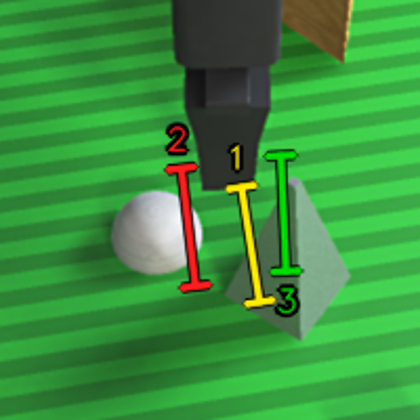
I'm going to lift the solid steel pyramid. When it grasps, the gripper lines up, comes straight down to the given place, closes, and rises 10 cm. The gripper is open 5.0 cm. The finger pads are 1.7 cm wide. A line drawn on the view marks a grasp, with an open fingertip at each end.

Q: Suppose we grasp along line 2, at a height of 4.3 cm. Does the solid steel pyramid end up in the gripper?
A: No.
